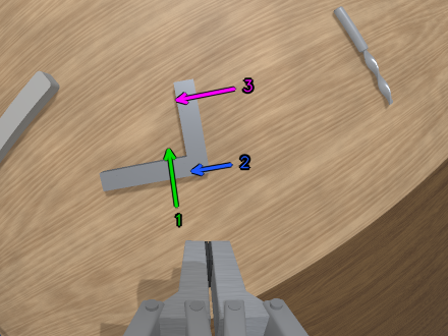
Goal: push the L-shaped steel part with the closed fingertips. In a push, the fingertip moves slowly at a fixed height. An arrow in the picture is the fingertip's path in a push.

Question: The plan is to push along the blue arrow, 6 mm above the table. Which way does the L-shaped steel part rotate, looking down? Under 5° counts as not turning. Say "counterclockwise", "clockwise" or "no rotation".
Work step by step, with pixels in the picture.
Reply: The push goes from [230, 164] to [193, 171].
In the picture, it goes mostly left.
The center of mass is at [168, 150].
The push's line passes below the center of mass.
Pushing left, below the center of mass, turns it clockwise.
Answer: clockwise
